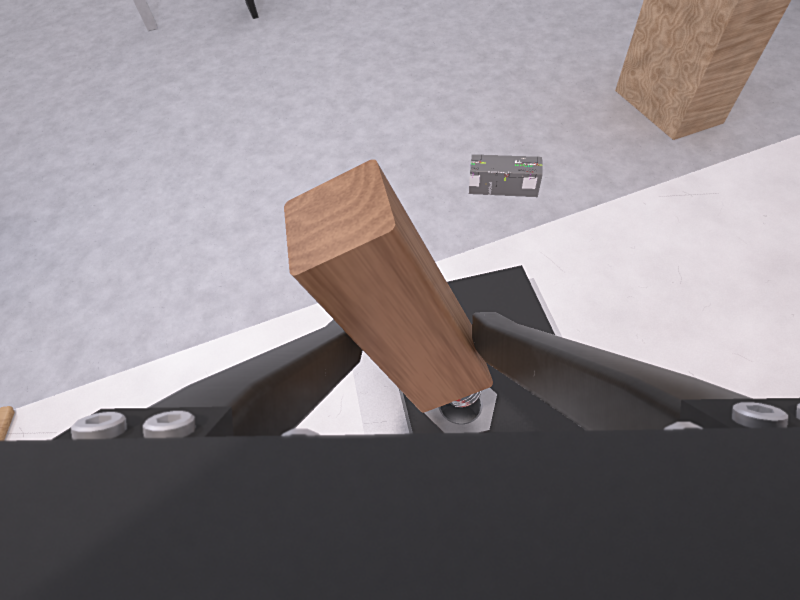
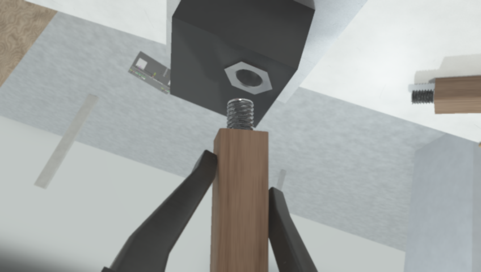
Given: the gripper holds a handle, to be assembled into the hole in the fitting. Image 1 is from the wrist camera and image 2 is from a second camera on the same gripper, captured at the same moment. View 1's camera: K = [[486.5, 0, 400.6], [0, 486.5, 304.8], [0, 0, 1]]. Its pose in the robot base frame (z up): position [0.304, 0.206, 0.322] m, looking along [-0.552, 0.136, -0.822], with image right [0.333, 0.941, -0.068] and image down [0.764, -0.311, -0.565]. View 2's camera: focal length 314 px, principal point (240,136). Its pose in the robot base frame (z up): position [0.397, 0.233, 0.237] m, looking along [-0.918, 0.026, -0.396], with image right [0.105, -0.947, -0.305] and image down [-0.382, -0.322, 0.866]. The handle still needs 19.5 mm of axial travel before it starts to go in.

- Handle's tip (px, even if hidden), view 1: (463,389)
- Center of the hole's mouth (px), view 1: (460,403)
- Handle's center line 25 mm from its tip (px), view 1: (442,361)
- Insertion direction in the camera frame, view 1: [0.07, 0.56, 0.82]
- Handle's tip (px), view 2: (240,103)
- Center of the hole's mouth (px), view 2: (248,79)
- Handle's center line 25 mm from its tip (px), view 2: (239,143)
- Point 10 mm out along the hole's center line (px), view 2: (243,92)
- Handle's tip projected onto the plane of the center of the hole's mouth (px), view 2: (249,77)
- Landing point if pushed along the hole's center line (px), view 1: (461,408)
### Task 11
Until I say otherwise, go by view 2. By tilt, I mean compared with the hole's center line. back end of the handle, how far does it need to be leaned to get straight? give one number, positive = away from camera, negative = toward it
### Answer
-4.6°
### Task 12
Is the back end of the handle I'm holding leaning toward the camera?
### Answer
No.
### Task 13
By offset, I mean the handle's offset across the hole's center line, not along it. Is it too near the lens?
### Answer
Yes
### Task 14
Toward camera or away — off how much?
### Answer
2 mm toward the camera.
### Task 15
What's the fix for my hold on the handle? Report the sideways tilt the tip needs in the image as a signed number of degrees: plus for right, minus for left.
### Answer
17.9°
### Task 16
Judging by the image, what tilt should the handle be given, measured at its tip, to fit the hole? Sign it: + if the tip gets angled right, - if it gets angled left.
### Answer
17.9°
